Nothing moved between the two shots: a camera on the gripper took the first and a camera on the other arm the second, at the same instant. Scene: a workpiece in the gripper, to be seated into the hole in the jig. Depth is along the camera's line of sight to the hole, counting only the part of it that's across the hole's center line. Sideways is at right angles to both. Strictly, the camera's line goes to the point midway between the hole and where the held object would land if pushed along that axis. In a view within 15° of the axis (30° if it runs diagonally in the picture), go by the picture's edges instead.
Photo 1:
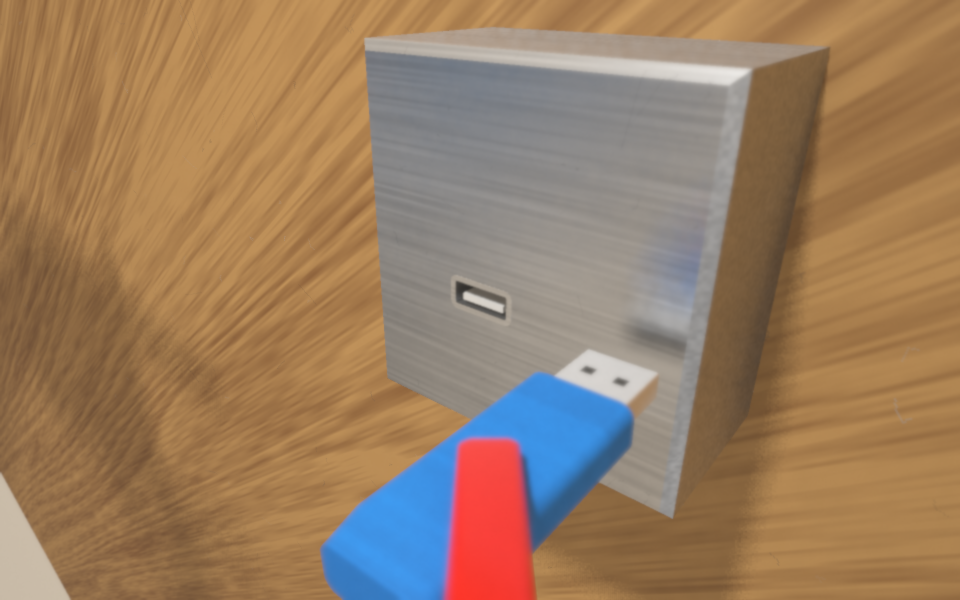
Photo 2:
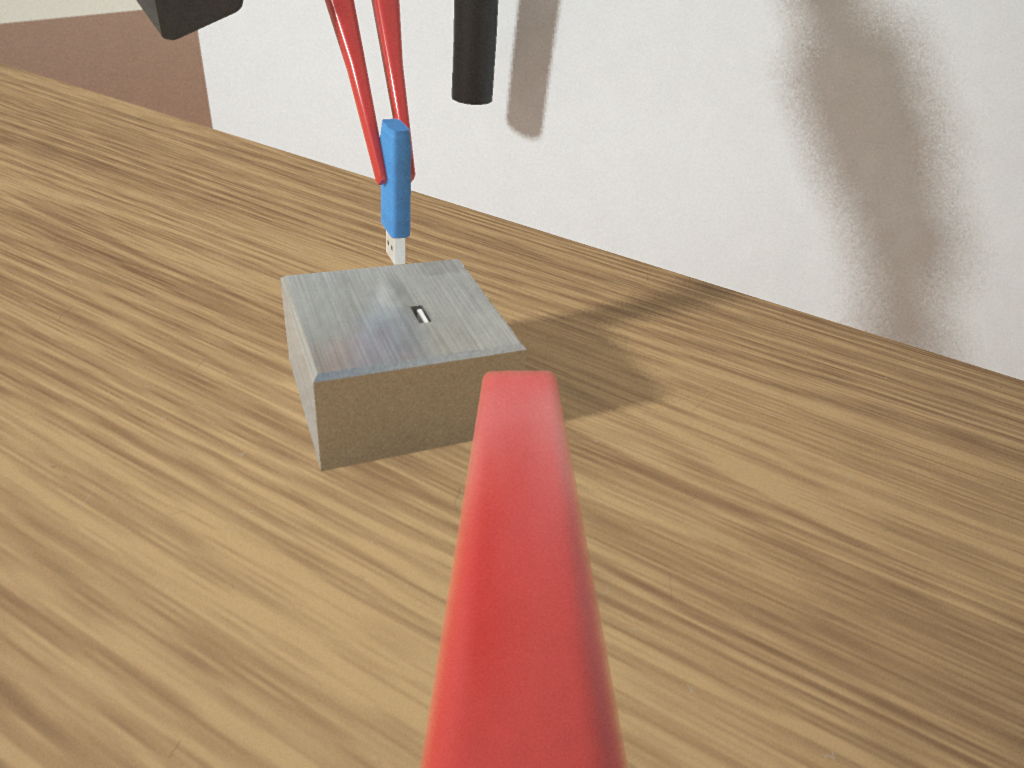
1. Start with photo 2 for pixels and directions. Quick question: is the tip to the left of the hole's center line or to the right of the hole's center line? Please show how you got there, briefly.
Tip at (395, 257), hole at (420, 314)
Gap along the axis ≈ 6.8 mm
Pushed straight in, it lands at (395, 273)
Its miss has a component of 25.7 px left
Scale that way ≈ 2.59 px/mm
Offset = 25.7 / 2.59 = 9.9 mm
Answer: left
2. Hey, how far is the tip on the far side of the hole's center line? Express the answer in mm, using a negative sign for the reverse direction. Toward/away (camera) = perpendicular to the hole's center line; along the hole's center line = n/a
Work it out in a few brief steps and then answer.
Photo 2: tip at (395, 257), hole at (420, 314)
Photo 1: tip at (621, 372), hole at (480, 300)
Let g be the gap along the axis, d the offset away from photo 2's camera, and s the offset to the right in photo 2
s ≈ -9.9 mm
In photo 2 it looks 22.1 mm out along the axis: 0.86 g + 0.52 d + 0.01 s = 22.1
In photo 1 it looks -13.6 mm out along the axis: 0.71 g - 0.41 d + 0.57 s = -13.6
Solving: g = 6.9 mm, d = 31.3 mm
Answer: +31.3
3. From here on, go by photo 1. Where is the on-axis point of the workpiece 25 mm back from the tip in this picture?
(528, 455)
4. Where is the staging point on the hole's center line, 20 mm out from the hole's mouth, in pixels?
(405, 340)
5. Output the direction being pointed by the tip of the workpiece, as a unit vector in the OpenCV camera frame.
[0.62, -0.34, 0.70]
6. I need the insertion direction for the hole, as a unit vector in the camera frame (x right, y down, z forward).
[0.63, -0.34, 0.70]
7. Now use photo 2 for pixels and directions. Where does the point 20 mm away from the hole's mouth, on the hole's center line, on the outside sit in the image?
(422, 265)
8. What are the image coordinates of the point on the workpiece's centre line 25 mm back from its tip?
(395, 197)
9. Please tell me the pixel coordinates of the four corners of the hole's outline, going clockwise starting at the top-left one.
(409, 306), (422, 305), (432, 321), (419, 323)
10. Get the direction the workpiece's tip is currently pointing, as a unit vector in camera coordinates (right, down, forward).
[-0.10, 0.80, 0.59]
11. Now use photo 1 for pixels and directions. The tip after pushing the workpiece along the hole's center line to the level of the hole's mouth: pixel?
(641, 354)
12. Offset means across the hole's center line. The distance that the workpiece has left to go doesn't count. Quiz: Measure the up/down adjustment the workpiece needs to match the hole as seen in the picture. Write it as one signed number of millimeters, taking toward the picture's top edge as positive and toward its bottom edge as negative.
+23.5 mm
